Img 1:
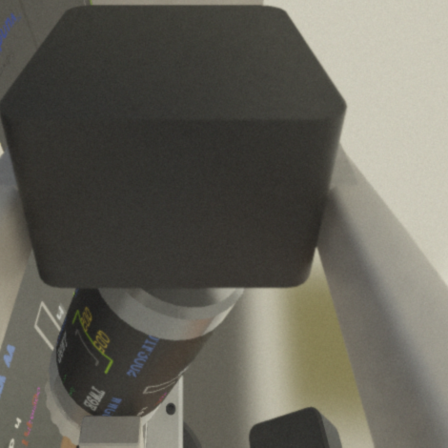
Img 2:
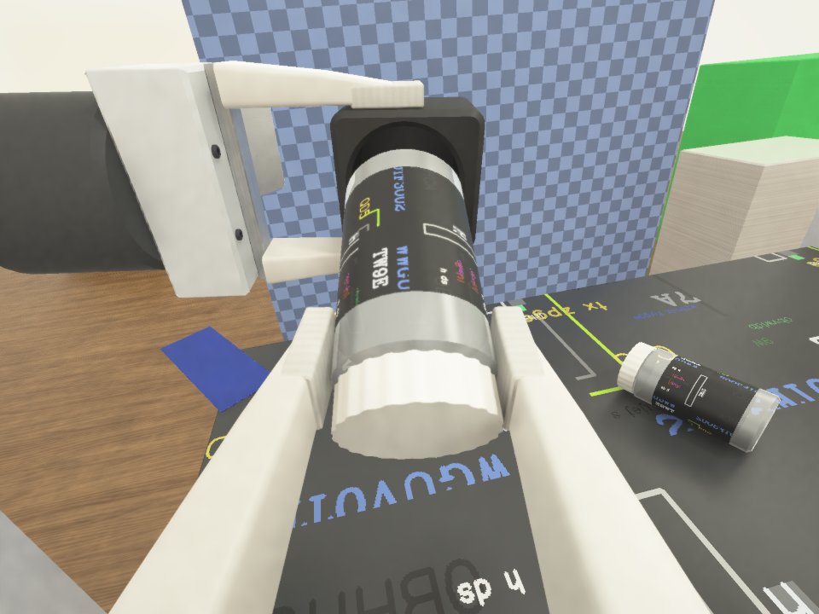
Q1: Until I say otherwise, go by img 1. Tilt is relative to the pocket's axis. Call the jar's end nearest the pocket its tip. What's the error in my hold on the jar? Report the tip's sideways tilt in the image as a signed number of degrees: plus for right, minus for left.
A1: 19.8°
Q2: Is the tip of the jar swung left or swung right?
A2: It's swung right.
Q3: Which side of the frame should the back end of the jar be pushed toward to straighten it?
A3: Right
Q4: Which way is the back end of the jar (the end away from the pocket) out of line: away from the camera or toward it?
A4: Away from the camera
